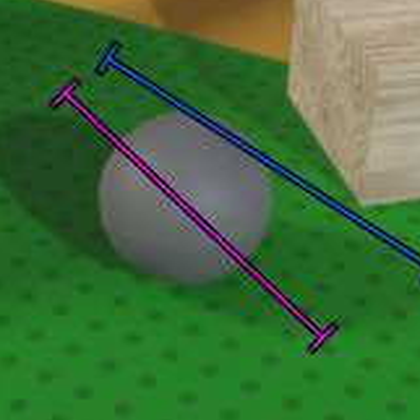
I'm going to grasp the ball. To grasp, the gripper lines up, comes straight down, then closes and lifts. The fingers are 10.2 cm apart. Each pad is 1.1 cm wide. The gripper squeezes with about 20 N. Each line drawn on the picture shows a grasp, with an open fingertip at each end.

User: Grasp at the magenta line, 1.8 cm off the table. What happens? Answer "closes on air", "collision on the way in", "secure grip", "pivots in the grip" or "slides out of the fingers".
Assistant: secure grip
